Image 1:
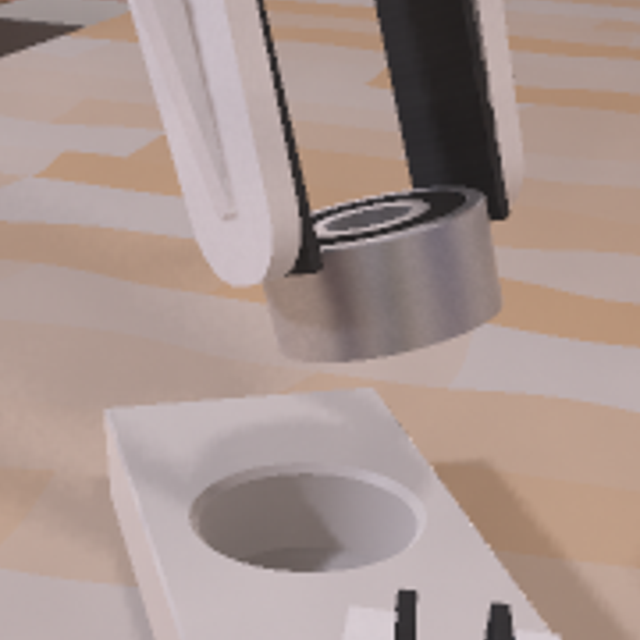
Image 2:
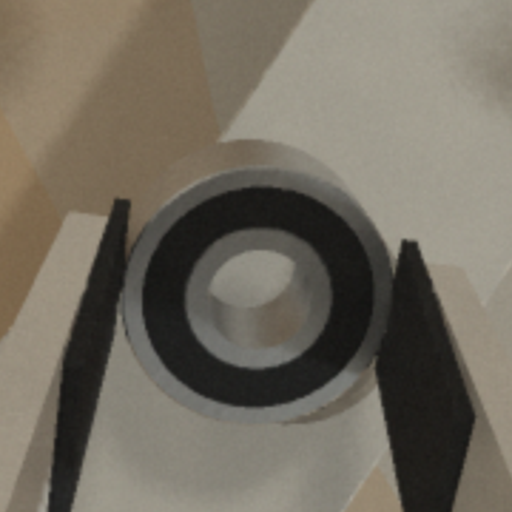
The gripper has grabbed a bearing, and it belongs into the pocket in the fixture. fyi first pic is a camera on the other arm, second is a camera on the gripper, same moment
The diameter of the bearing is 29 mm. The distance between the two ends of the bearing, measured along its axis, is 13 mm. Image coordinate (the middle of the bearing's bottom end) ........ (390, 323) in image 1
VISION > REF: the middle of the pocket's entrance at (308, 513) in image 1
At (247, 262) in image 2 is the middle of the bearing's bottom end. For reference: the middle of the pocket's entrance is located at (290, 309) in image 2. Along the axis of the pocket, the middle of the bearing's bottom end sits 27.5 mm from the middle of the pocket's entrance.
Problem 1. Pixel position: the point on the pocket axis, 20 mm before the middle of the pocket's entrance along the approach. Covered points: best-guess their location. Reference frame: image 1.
(308, 375)
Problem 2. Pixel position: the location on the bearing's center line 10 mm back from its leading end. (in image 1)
(373, 244)
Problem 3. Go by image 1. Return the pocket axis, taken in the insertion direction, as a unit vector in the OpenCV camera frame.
[-0.05, 0.84, 0.53]
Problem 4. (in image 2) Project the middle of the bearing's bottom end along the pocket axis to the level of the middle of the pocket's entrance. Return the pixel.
(245, 250)
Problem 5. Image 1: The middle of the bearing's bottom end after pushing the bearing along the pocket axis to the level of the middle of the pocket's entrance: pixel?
(384, 517)
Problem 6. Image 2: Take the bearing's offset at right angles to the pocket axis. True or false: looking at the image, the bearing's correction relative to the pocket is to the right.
True
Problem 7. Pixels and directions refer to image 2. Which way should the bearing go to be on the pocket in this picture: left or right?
right
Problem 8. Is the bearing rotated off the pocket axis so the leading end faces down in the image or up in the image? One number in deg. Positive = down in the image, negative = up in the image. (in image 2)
-14
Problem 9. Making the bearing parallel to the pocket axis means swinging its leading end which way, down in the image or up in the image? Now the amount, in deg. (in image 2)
14° down
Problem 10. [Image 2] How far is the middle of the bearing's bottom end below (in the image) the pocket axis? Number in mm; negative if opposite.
-8.2
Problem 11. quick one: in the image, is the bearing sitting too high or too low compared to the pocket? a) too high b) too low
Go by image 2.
a
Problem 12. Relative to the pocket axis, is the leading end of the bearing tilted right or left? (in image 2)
left
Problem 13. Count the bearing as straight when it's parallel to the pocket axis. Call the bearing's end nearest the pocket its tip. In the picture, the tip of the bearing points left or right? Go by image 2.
left
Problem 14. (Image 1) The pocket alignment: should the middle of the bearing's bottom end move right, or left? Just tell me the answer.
left
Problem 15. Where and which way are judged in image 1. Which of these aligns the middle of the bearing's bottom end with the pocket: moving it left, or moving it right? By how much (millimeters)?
10.3 mm left
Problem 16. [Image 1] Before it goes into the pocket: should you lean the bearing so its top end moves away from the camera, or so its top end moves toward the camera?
toward
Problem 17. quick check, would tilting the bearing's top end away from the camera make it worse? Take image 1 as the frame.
yes
